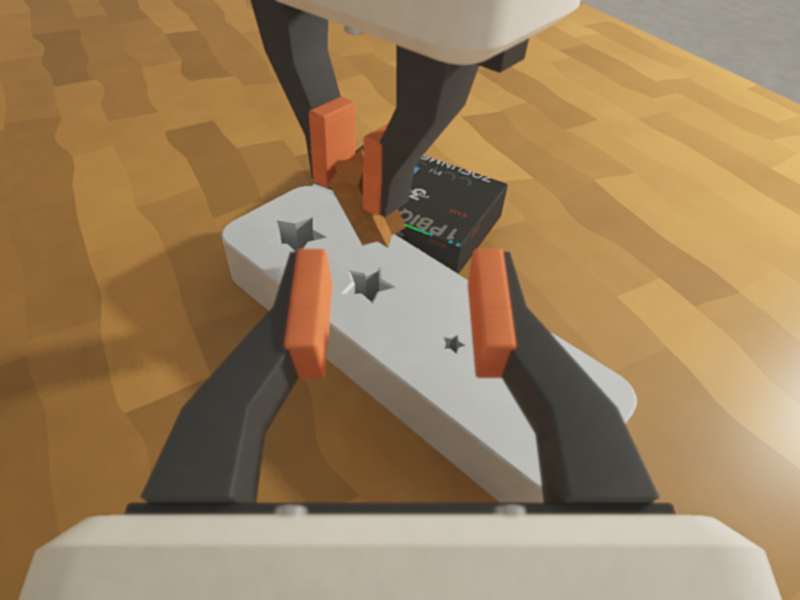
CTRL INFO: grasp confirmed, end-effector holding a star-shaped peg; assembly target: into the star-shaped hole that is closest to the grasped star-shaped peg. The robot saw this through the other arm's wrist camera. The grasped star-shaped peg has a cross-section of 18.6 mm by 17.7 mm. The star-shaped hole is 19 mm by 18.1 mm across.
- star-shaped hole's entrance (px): (367, 284)
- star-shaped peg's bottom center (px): (382, 231)
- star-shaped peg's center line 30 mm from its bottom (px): (355, 176)
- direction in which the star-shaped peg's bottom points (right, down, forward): [0.28, 0.53, 0.80]
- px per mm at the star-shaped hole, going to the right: 2.5
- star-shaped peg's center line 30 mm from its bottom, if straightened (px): (383, 165)
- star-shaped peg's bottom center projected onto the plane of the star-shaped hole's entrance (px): (381, 264)

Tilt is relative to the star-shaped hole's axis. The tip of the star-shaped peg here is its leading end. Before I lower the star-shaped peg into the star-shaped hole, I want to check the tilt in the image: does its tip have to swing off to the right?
No

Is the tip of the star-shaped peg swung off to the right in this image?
Yes.

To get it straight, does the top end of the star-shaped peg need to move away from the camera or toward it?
Away

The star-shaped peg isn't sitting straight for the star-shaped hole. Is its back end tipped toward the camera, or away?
Toward

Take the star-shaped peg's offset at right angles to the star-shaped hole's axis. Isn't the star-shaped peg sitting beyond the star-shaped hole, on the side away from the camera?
Yes

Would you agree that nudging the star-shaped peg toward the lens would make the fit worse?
No
